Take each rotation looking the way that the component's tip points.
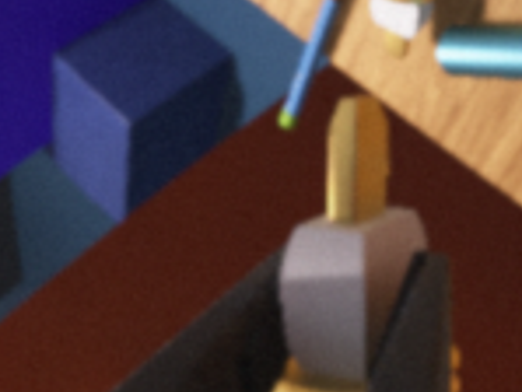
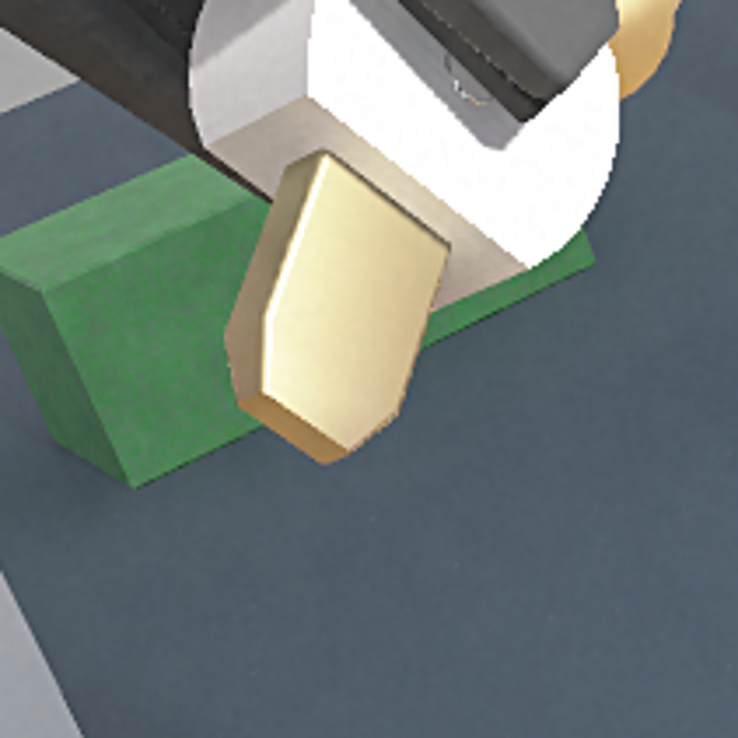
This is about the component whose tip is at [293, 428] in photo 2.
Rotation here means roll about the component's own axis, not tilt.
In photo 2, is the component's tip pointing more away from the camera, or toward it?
Toward

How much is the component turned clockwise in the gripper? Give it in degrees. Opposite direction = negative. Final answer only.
-9.9

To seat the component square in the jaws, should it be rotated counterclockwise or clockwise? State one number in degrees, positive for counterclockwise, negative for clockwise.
-9.9
